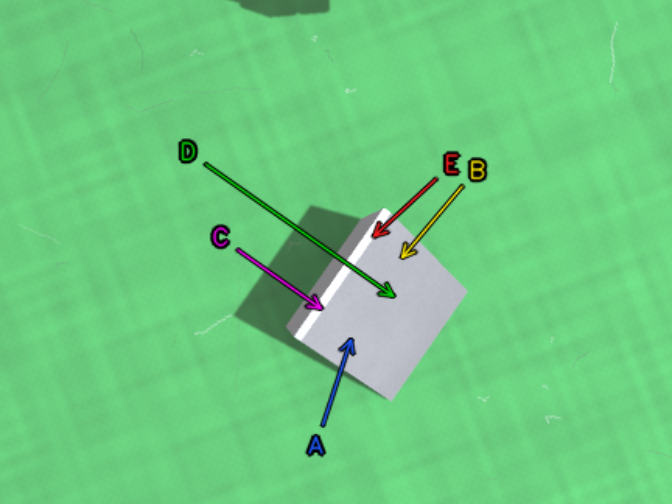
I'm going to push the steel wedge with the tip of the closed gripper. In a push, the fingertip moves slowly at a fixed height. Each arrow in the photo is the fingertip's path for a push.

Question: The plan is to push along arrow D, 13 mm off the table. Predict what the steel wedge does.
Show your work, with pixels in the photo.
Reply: The push goes from (205, 164) to (393, 295).
In the photo, it goes mostly right.
The center of mass is at (368, 300).
The push's line passes above the center of mass.
Pushing right, above the center of mass, turns it clockwise.
Answer: It slides, and turns clockwise by about 45° (seen from above).
